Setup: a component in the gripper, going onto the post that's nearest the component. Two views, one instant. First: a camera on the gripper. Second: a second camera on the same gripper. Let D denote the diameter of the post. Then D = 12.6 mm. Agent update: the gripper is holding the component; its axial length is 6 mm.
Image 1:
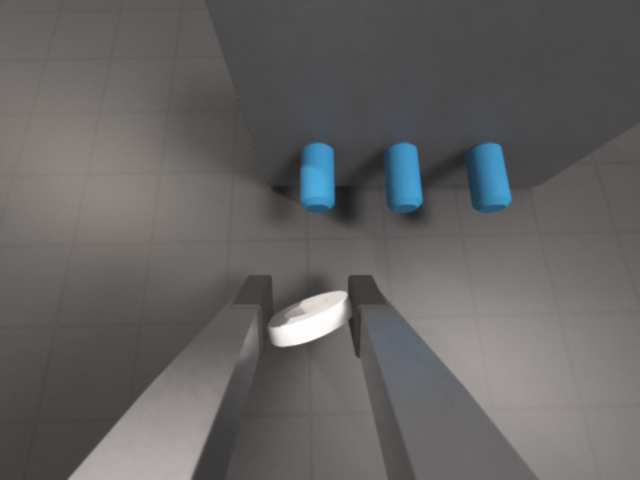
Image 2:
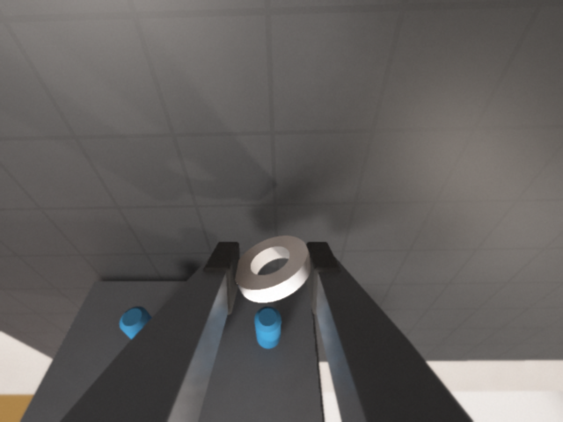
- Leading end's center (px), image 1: (306, 307)
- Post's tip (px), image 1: (317, 208)
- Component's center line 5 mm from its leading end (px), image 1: (311, 321)
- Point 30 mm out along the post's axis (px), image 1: (317, 292)
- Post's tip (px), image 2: (267, 317)
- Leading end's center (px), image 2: (275, 271)
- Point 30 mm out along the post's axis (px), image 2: (265, 284)
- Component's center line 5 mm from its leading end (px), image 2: (270, 262)
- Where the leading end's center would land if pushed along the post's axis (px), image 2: (275, 312)
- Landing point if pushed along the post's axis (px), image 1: (307, 211)
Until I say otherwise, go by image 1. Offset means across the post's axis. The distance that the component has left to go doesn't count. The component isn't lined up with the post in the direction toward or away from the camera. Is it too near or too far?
Too far
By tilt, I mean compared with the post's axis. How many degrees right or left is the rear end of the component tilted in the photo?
20.2° right.
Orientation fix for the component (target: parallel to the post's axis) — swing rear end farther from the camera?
No
